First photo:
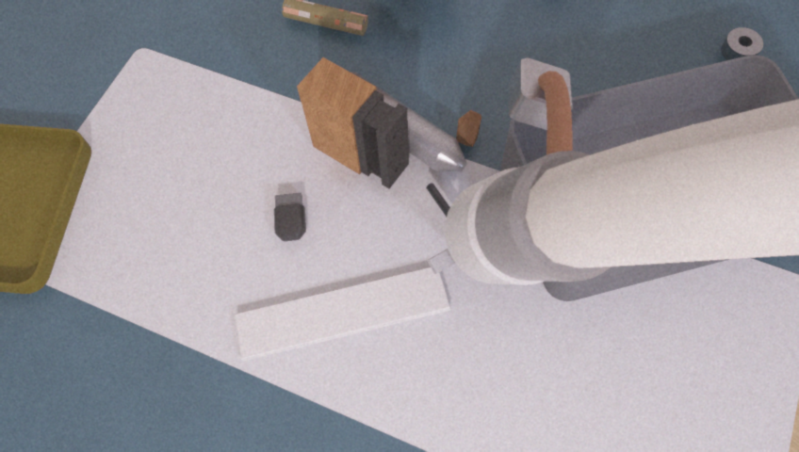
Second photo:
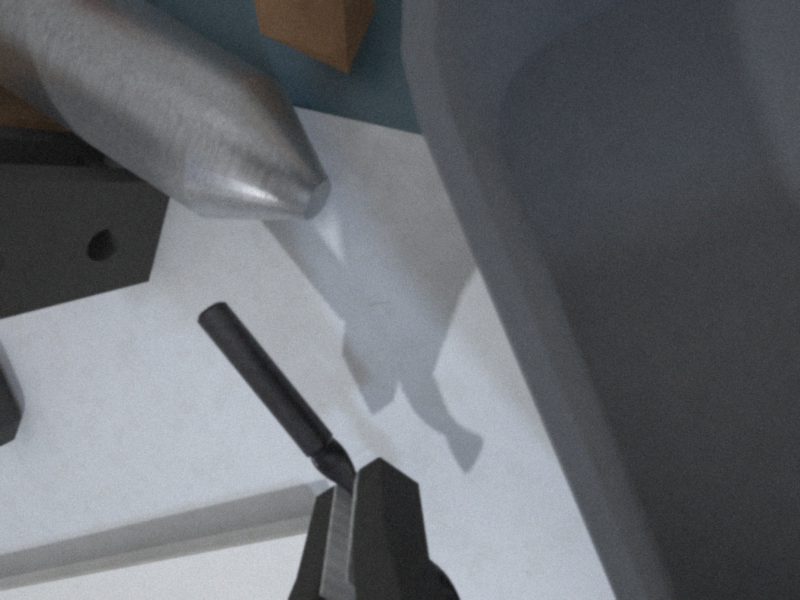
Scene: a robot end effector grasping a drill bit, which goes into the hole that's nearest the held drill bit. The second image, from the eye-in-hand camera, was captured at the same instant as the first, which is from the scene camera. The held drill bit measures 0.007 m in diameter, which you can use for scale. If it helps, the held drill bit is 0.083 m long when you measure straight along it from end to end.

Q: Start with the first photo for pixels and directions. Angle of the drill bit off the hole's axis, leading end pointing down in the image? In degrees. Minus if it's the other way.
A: -22
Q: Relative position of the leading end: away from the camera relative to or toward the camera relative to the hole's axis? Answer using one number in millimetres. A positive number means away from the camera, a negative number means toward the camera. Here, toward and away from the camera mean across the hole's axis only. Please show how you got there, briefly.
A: The first photo: leading end at (429, 185), hole at (398, 167)
The second photo: leading end at (209, 309), hole at (103, 245)
Let g be the gap along the axis, d the offset away from the first photo's camera, and s the offset downward in the first photo
s ≈ -0.4 mm
In the first photo it looks 27.8 mm out along the axis: 0.95 g + 0.3 d = 27.8
In the second photo it looks 0.6 mm across the axis (down is positive): -0.84 d + 0.55 s = 0.6
Solving: g = 29.6 mm, d = -1.0 mm
Answer: -1.0
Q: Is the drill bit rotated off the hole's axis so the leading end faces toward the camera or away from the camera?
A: Away
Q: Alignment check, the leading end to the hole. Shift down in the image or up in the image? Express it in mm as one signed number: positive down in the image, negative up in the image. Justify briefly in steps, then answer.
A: Leading end at (429, 185), hole at (398, 167)
Gap along the axis ≈ 29.5 mm
Pushed straight in, it lands at (398, 166)
Its miss has a component of 0.5 px up in the image
Scale that way ≈ 1.28 px/mm
Offset = 0.5 / 1.28 = 0.4 mm
Answer: 0.4
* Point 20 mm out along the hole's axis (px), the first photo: (419, 179)
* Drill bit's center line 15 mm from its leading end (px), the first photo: (439, 199)
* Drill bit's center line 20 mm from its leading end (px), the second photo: (270, 383)
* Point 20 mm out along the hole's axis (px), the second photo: (177, 287)
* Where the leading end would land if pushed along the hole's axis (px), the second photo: (99, 246)
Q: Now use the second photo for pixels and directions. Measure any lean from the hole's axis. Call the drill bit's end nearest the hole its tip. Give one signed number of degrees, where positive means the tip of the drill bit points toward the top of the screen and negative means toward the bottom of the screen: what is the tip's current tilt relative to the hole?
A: 21
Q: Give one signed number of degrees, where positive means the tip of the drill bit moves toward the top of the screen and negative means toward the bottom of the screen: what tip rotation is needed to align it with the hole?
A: -21
